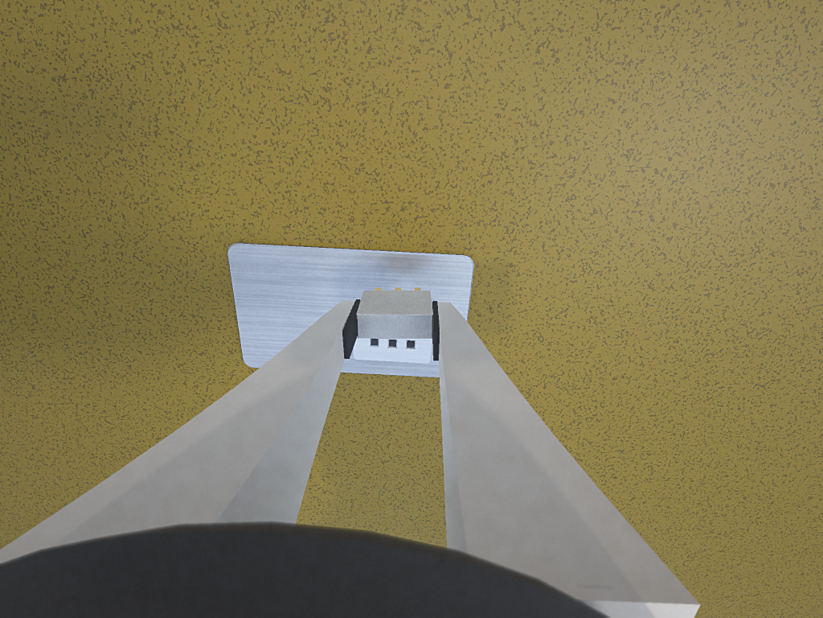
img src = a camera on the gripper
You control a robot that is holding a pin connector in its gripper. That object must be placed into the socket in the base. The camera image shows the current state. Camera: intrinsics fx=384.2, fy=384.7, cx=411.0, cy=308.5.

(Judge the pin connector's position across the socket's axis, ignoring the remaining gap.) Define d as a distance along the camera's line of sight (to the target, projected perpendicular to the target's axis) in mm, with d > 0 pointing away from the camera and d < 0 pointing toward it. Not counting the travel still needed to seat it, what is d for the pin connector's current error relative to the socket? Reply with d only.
-25
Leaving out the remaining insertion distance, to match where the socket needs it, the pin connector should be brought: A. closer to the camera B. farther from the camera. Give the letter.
B
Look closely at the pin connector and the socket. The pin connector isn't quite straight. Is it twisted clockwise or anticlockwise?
anticlockwise
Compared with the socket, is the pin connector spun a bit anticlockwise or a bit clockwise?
anticlockwise
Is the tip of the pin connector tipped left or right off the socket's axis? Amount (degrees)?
1° left
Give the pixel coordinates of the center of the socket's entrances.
[392, 343]
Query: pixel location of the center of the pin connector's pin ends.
[398, 290]
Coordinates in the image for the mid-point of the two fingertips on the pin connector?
[396, 312]
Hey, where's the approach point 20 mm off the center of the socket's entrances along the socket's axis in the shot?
[388, 368]
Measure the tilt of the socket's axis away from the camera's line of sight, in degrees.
29
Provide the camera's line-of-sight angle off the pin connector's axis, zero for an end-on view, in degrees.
21
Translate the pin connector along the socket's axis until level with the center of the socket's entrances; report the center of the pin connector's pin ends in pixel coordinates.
[398, 290]
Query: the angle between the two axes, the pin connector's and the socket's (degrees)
1
